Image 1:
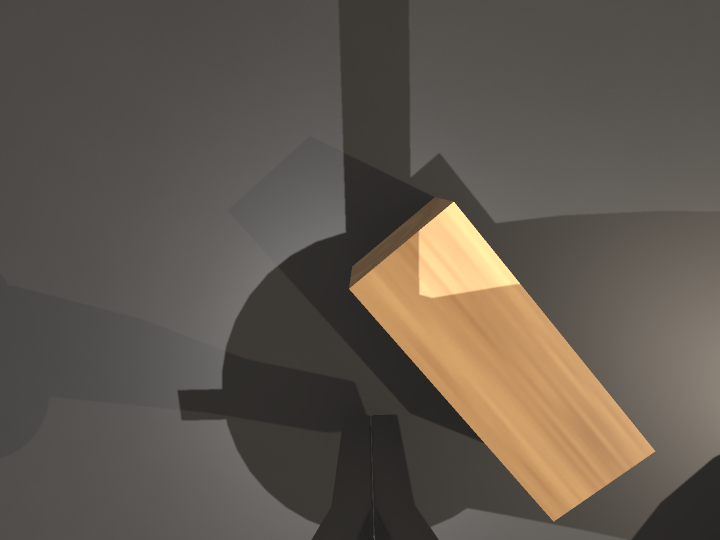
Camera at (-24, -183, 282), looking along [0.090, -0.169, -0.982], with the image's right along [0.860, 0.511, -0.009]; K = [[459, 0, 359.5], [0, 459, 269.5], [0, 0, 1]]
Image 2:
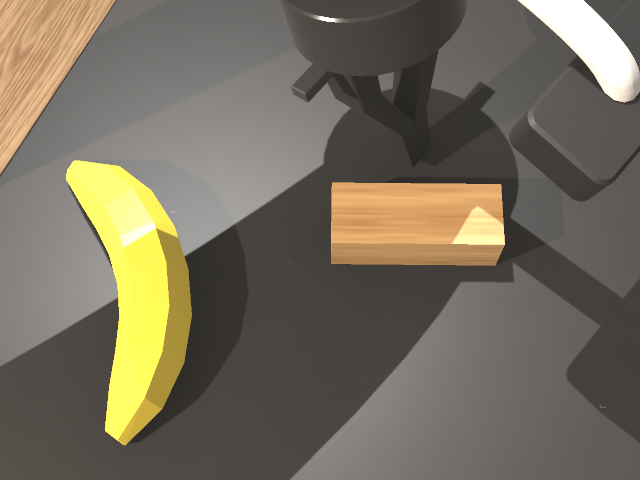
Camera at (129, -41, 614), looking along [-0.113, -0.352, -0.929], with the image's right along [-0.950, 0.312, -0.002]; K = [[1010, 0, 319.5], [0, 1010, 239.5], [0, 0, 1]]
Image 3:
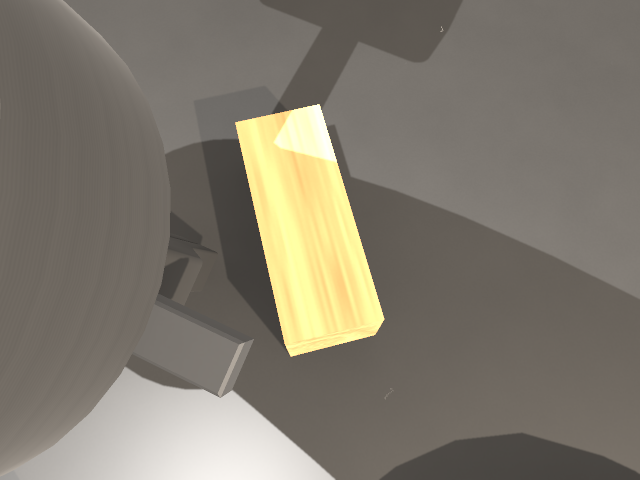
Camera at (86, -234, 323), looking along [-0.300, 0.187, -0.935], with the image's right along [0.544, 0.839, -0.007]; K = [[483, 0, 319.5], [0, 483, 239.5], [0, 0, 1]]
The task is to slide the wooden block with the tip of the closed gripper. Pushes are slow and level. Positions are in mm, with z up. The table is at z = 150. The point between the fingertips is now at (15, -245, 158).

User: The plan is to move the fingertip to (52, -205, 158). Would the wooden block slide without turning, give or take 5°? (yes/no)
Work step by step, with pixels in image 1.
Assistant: The push goes from (371, 434) to (554, 384).
In image 1, it goes mostly right.
The center of mass is at (491, 351). Projected to the push's height, it's at (485, 343).
The push's line passes below the center of mass.
Pushing right, below the center of mass, turns it counterclockwise.
Answer: no

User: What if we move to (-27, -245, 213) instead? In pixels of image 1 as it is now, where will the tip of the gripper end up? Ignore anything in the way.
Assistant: (165, 492)
